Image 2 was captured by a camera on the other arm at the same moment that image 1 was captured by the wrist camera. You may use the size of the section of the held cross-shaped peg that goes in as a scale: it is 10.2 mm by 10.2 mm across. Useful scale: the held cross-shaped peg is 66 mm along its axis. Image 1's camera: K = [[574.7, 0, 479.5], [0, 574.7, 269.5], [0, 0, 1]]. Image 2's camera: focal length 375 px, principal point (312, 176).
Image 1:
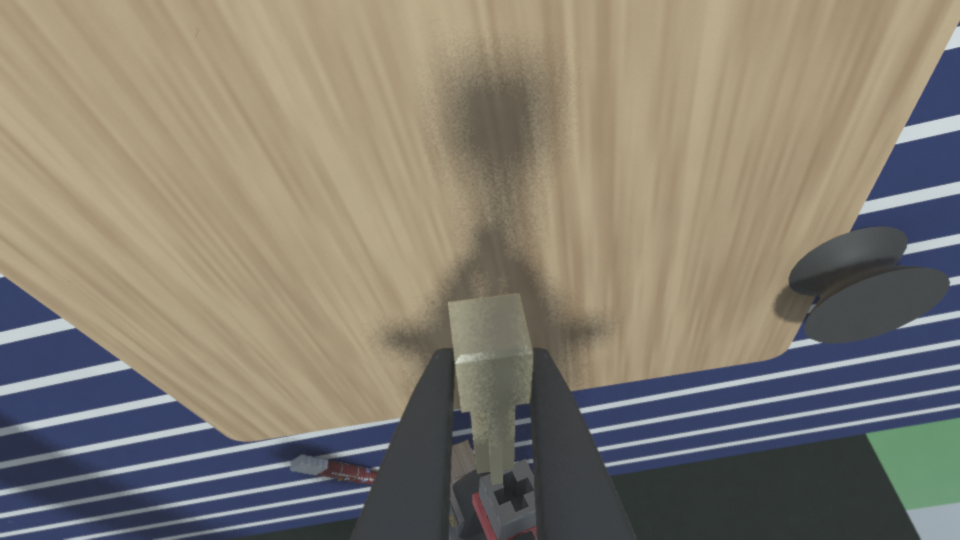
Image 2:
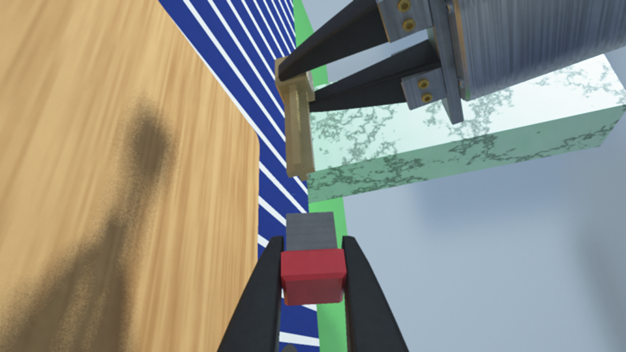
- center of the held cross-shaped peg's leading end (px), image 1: (494, 465)
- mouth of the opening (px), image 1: (513, 491)
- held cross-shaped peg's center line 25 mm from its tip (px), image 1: (493, 423)
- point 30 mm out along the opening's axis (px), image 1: (521, 447)
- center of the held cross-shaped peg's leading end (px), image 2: (301, 172)
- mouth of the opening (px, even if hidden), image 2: (309, 225)
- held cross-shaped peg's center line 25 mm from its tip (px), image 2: (297, 125)
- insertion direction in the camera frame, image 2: [0.06, 0.73, -0.68]
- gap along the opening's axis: 19.3 mm
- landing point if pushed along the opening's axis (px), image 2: (303, 214)
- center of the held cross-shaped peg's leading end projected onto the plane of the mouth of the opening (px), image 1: (491, 492)
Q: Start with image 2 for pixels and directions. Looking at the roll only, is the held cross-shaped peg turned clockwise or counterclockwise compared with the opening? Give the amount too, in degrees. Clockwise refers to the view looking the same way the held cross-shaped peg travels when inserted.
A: 16° clockwise
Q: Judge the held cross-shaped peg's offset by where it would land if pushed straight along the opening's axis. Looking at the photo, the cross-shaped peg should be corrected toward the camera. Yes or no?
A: No
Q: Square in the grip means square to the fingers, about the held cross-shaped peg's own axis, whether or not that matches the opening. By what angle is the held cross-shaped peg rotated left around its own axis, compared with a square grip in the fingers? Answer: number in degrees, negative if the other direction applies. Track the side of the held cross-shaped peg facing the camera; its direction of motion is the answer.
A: -8
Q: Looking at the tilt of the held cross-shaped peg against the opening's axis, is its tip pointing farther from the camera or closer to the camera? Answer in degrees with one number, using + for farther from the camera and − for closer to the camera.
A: 4
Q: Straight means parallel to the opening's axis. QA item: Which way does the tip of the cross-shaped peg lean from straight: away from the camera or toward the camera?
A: The tip leans 4° away from the camera.
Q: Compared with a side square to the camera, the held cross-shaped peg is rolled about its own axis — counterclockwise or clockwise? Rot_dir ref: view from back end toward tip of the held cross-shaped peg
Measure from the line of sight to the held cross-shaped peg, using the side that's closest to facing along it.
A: clockwise
